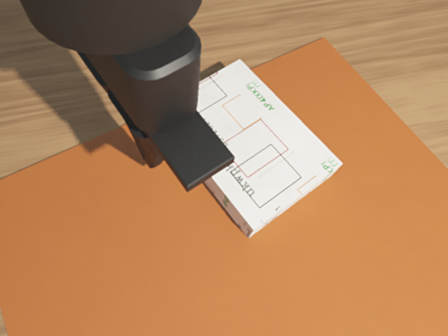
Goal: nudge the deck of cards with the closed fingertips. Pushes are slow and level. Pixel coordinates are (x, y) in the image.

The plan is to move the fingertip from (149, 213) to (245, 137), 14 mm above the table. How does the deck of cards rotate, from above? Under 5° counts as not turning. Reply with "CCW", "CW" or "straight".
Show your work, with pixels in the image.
In the image, it goes mostly right.
The center of mass is at (243, 141).
The push's line passes through the center of mass.
Pushing right, through the center of mass, slides it with almost no turn.
Answer: straight
